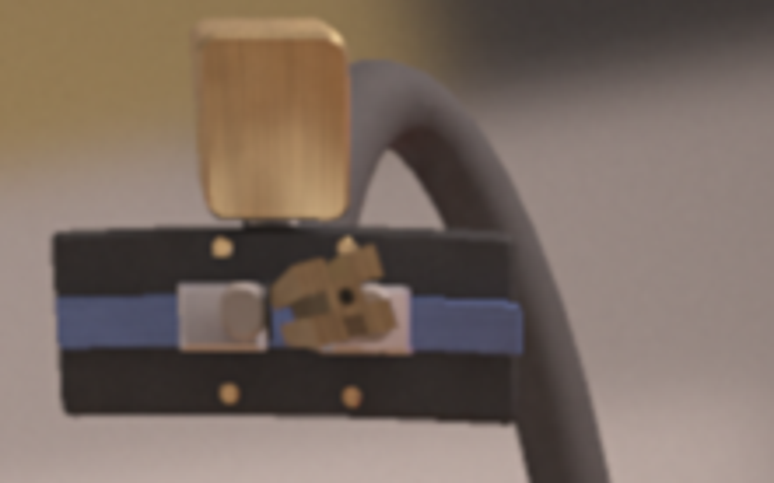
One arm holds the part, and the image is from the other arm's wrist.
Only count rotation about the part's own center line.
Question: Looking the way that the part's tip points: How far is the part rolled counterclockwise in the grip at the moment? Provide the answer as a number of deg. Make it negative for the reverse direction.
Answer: -16

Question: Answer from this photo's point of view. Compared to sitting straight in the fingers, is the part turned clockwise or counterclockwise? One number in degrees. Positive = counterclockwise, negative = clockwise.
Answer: 16

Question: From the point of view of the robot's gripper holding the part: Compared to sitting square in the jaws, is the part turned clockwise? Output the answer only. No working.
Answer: yes
